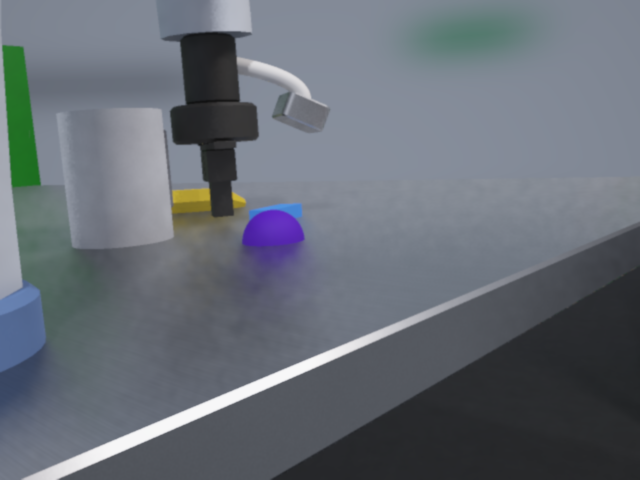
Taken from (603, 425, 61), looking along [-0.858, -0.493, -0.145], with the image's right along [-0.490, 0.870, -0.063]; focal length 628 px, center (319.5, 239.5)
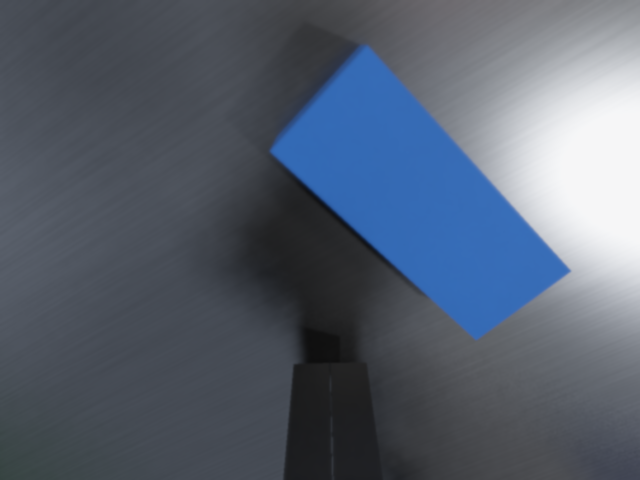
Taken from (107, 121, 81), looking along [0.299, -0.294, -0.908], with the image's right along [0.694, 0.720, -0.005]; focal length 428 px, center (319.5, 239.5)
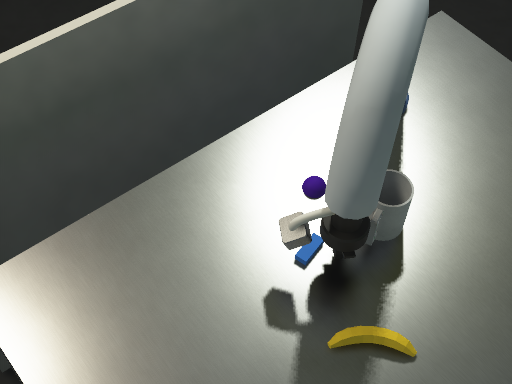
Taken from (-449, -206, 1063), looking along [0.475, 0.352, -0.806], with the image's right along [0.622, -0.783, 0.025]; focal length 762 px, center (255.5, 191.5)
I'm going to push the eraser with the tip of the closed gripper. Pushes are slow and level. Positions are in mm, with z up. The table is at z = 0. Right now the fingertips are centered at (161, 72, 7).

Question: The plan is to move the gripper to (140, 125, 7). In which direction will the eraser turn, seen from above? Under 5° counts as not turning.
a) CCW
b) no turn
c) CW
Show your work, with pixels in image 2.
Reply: The push goes from (330, 392) to (464, 170).
In image 2, it goes mostly up.
The center of mass is at (422, 203).
The push's line passes right of the center of mass.
Pushing up, right of the center of mass, turns it counterclockwise.
Answer: a
